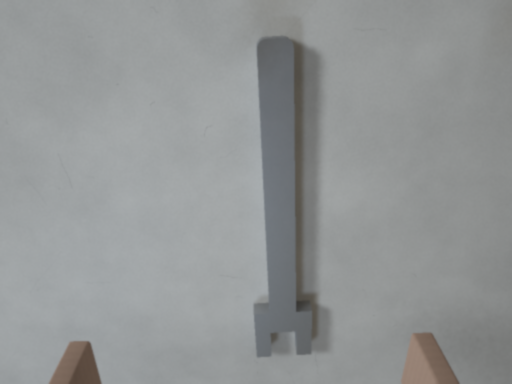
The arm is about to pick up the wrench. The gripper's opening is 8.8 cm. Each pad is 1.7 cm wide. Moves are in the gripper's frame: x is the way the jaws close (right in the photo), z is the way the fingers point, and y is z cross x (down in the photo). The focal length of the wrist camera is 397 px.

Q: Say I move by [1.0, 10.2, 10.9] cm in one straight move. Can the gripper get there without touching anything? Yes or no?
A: No

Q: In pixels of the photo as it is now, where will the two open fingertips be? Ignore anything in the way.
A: [199, 333] and [335, 330]

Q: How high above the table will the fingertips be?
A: -1.0 cm

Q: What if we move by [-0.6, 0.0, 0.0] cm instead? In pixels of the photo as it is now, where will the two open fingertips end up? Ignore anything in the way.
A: [76, 366] and [384, 358]
